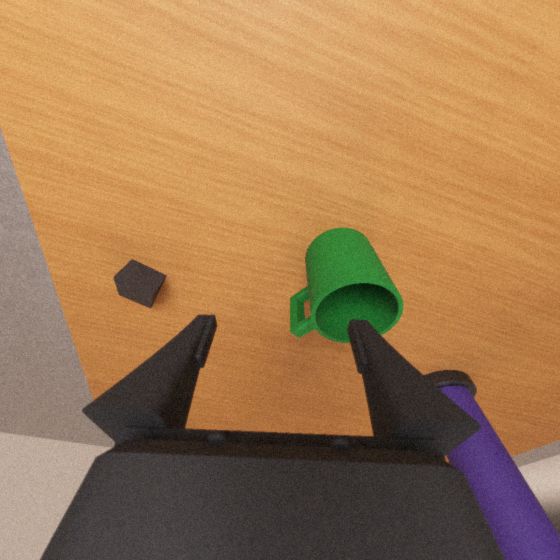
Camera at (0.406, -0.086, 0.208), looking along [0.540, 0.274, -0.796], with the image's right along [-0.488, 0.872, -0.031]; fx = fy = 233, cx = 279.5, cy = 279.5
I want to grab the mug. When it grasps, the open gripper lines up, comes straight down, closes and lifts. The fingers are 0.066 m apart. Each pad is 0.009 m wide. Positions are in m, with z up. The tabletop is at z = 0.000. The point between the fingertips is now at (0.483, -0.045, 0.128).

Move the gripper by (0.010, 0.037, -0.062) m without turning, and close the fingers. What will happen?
It's held firmly, and lifts cleanly.

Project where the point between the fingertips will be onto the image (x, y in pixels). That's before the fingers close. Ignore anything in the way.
(318, 287)

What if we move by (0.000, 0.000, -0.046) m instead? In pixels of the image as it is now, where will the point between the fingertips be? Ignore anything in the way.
(283, 269)

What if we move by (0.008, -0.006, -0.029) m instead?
(268, 290)
